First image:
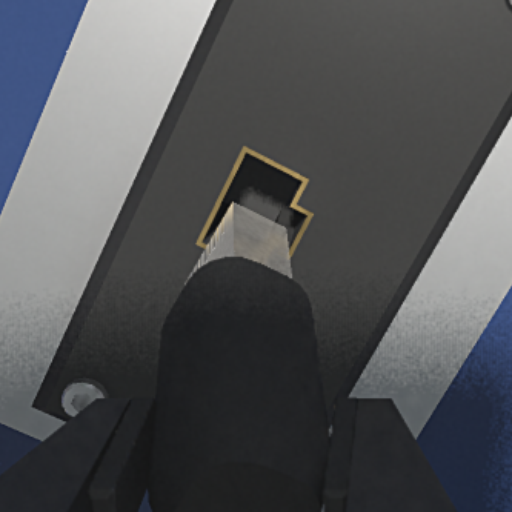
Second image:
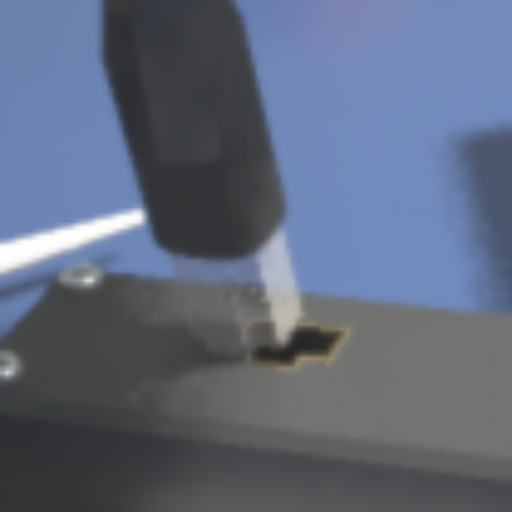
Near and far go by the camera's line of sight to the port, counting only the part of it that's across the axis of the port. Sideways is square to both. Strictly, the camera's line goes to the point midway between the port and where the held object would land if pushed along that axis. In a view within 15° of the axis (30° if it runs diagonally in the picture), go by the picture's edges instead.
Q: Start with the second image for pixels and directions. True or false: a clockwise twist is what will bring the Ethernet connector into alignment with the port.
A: False

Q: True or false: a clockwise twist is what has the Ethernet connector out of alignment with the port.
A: True

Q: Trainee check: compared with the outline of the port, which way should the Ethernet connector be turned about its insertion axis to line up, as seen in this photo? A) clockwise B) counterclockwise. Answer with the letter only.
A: B

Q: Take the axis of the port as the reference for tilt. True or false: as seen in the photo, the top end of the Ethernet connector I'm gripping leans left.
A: True

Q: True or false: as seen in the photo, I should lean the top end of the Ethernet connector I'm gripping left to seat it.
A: False

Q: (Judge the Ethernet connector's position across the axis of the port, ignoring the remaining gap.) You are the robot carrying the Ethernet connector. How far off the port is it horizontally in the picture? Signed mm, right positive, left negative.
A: -5 mm

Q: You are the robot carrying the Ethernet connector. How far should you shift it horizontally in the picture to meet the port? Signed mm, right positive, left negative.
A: +5 mm

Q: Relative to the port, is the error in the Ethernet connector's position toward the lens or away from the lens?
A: Away from the lens

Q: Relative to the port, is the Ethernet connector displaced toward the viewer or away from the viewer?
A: Away from the viewer

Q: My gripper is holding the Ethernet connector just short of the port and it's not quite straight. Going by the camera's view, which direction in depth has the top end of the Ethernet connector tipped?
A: Toward the camera

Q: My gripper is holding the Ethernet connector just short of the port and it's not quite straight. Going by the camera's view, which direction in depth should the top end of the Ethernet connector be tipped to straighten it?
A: Away from the camera

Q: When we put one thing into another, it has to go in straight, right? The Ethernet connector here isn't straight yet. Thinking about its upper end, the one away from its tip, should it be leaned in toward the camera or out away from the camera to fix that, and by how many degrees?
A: Out away from the camera, 9 degrees.
